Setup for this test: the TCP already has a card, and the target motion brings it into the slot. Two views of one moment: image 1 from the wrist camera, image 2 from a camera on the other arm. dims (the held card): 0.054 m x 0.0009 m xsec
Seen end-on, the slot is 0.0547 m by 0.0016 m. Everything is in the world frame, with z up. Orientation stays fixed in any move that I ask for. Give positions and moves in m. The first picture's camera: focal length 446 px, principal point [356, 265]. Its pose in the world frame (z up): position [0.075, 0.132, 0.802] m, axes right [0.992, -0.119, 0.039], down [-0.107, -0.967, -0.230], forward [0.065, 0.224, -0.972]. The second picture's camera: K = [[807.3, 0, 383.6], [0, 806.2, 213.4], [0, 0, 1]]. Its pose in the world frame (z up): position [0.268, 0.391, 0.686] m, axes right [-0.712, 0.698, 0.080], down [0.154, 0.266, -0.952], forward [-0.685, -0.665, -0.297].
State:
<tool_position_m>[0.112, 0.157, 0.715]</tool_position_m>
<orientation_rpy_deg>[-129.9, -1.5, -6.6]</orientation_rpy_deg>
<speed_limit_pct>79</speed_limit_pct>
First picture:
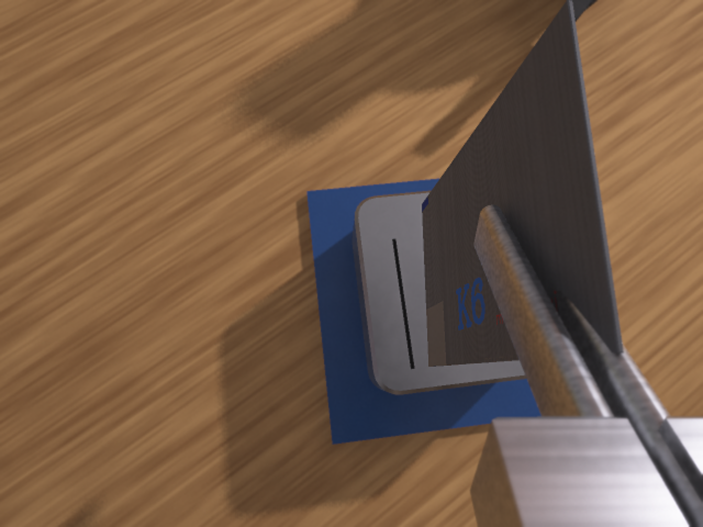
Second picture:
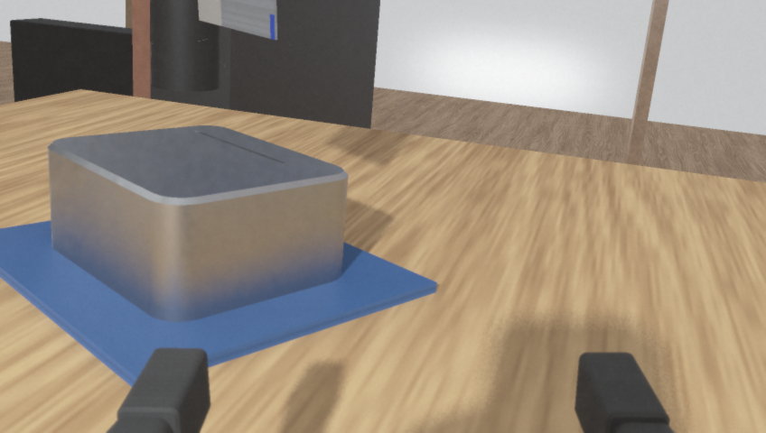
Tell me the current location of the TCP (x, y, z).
[0.112, 0.157, 0.715]
